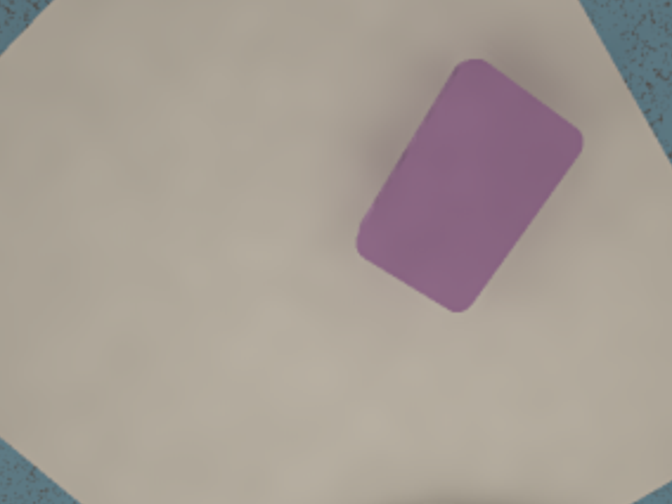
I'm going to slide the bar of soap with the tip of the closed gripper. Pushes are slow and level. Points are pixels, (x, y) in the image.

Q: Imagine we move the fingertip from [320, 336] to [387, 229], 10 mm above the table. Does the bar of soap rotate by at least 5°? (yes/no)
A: yes
